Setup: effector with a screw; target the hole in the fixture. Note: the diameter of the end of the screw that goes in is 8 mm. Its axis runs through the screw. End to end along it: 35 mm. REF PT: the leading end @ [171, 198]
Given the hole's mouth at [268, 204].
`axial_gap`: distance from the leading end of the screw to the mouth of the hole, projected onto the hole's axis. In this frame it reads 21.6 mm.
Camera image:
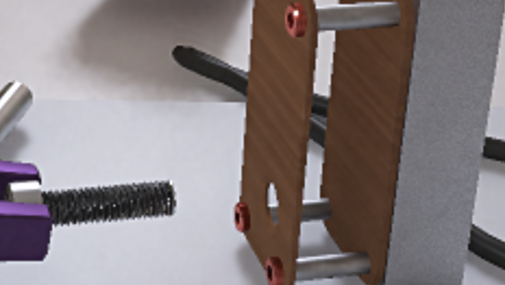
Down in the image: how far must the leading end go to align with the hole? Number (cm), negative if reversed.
0.33
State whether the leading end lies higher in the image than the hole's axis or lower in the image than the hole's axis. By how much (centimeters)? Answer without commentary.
0.33 cm higher
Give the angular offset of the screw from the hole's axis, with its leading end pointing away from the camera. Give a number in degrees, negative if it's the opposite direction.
1
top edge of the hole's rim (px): [265, 182]
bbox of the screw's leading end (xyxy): [166, 180, 176, 215]
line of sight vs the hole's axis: 72°
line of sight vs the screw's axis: 75°
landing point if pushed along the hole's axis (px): [266, 189]
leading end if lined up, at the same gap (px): [172, 213]
